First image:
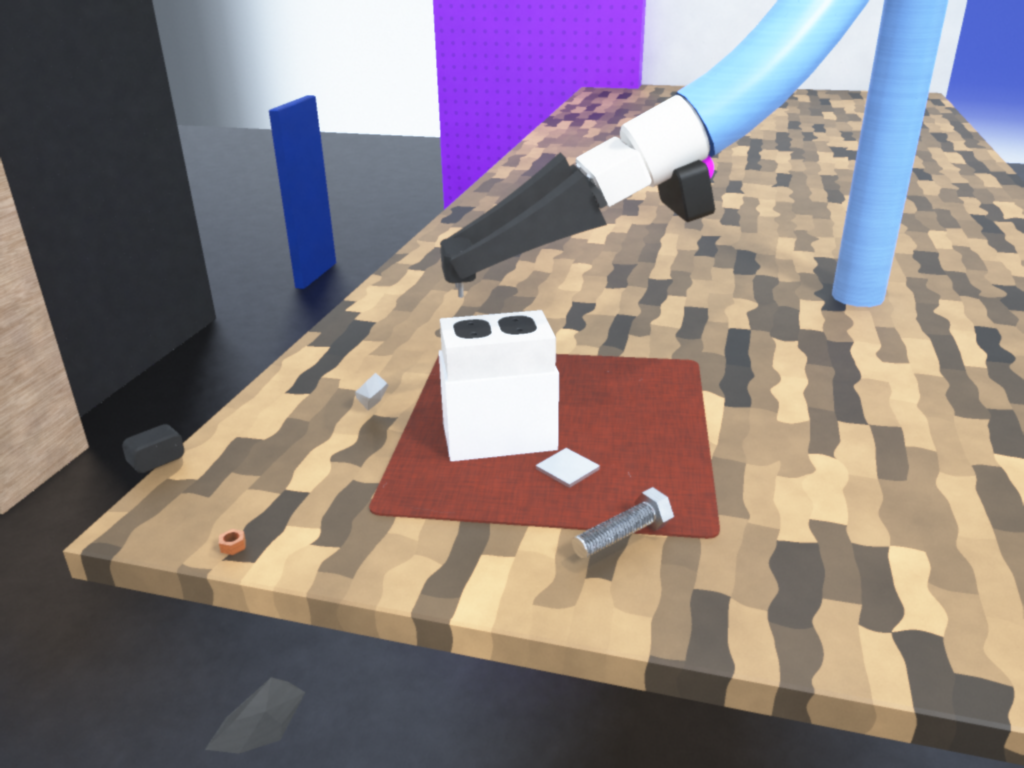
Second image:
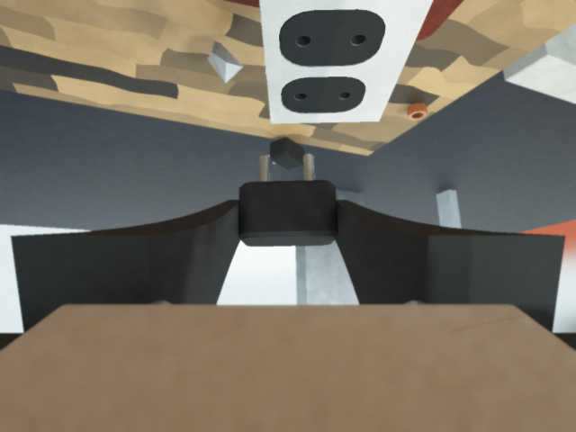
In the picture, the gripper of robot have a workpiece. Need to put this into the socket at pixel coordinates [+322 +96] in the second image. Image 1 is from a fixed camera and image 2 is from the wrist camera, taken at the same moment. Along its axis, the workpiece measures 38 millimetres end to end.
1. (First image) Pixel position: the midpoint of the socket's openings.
(472, 328)
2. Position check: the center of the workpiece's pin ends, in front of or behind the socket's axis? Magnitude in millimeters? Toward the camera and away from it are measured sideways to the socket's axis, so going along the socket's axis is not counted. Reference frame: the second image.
behind, 6.1 mm
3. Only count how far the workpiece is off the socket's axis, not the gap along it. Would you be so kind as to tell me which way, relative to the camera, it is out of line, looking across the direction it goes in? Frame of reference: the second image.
Away from the camera
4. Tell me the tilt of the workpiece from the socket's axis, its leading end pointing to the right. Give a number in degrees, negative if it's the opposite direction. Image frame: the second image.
0
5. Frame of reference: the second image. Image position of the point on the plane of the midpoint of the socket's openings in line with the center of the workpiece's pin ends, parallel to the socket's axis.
(285, 106)
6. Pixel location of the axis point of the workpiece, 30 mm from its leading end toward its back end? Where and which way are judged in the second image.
(288, 223)
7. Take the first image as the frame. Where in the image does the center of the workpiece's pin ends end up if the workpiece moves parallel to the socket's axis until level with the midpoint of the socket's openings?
(461, 320)
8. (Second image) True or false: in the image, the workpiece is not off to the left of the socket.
False
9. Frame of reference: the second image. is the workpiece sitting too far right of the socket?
no
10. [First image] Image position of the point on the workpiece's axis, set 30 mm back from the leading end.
(457, 255)
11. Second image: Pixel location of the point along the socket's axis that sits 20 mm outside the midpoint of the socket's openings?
(324, 139)
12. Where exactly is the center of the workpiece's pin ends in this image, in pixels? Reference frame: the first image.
(459, 292)
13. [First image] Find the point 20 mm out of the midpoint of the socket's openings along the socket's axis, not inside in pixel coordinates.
(471, 304)
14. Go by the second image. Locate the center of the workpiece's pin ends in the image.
(286, 156)
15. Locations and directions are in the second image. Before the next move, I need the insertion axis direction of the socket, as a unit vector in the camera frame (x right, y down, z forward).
[-0.02, -0.97, 0.26]
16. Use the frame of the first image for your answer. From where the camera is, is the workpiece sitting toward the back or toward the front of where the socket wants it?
back
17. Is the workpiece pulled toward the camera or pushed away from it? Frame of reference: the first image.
pushed
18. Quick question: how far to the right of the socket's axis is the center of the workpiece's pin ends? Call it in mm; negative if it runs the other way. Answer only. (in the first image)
-8.6
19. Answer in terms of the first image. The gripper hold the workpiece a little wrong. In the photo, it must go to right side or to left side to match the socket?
Right side
